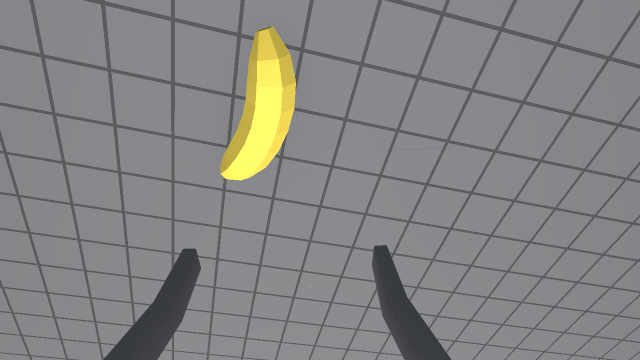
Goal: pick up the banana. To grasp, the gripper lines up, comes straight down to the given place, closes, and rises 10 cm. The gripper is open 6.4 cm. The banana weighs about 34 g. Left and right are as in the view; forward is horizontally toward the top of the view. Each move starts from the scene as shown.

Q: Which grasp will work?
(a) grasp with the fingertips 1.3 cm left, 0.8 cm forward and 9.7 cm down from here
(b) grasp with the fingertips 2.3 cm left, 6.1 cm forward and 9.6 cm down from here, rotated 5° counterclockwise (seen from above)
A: (a)

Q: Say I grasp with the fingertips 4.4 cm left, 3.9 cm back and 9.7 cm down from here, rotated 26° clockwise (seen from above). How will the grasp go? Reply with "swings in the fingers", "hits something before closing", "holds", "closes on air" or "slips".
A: closes on air

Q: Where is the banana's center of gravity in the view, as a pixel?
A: [260, 120]

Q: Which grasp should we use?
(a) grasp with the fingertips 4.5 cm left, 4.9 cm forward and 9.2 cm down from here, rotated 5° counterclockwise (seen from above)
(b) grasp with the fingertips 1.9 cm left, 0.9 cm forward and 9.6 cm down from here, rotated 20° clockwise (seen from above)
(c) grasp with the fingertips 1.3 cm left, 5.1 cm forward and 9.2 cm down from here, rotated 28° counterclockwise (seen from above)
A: (b)

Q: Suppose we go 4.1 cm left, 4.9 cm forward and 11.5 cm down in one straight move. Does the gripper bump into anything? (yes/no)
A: yes

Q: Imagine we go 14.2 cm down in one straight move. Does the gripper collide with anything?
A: Yes.
